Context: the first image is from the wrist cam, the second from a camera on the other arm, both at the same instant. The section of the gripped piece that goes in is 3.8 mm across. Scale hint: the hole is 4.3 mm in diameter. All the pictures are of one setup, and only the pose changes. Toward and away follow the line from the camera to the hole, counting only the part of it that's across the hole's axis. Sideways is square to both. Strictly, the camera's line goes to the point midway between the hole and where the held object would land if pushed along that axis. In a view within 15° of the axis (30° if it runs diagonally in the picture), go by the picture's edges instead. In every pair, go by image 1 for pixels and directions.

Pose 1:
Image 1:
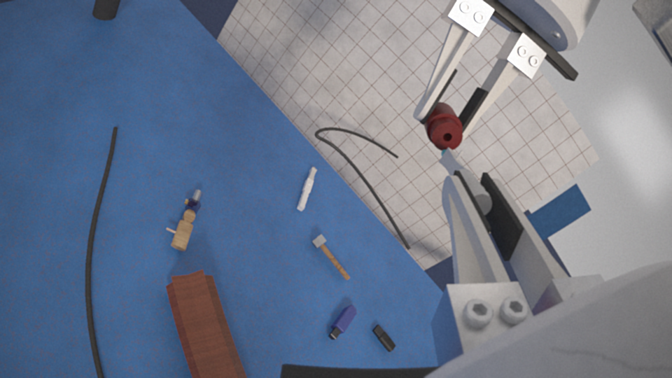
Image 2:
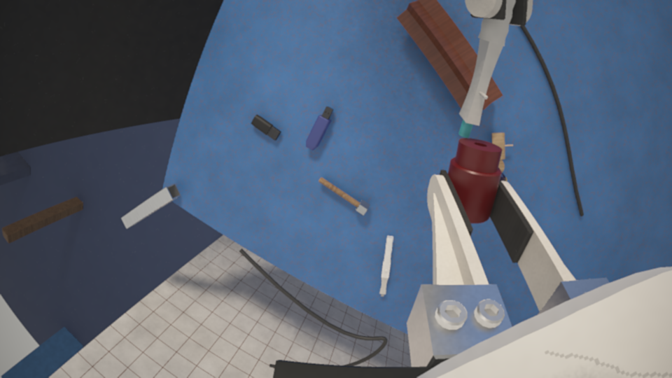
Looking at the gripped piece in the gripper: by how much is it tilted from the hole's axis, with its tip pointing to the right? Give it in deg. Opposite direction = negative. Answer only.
-5.9

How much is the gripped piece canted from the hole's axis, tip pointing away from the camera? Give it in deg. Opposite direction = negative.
9.2

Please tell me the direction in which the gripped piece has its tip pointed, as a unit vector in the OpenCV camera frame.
[0.10, -0.40, 0.91]

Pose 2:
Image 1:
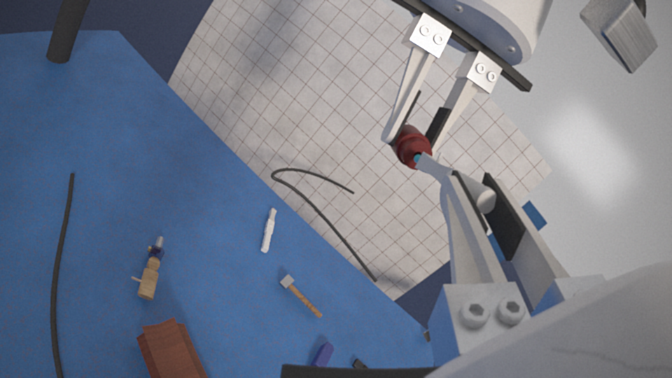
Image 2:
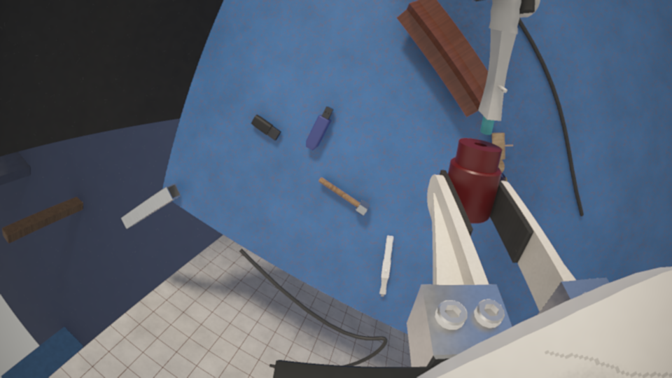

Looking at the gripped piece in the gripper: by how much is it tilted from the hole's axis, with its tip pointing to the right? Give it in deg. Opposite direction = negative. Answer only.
-7.1

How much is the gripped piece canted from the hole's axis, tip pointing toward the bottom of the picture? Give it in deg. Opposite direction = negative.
7.1

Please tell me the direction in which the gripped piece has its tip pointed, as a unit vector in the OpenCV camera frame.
[-0.18, -0.33, 0.93]

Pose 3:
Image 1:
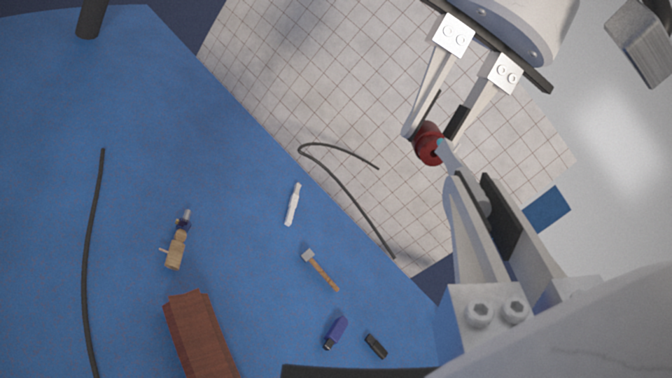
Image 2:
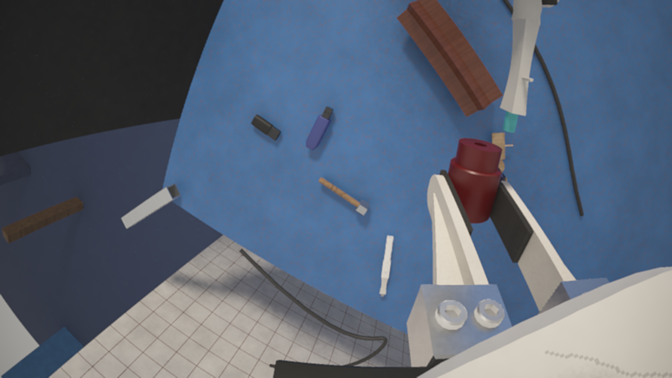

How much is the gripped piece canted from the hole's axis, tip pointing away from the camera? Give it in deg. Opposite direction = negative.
0.8

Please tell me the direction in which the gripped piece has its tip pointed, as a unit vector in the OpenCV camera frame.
[0.04, -0.52, 0.85]
